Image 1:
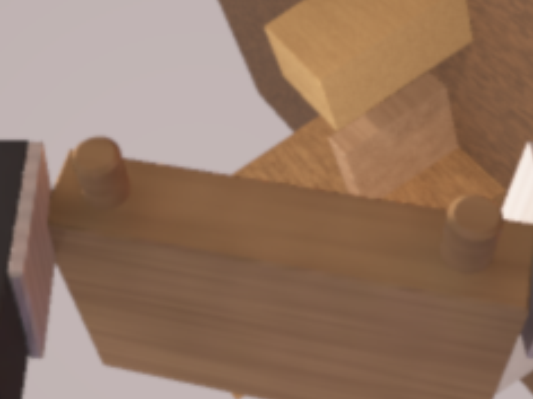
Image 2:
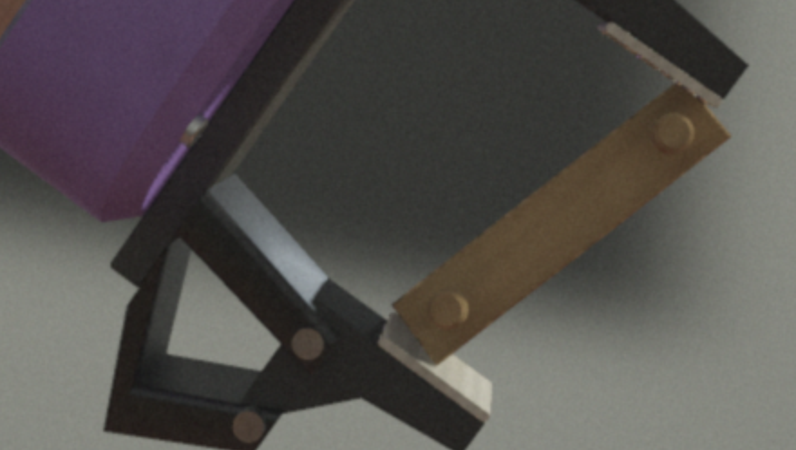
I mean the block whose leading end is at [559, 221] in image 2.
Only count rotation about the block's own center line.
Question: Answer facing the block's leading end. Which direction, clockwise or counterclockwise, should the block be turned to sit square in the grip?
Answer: counterclockwise
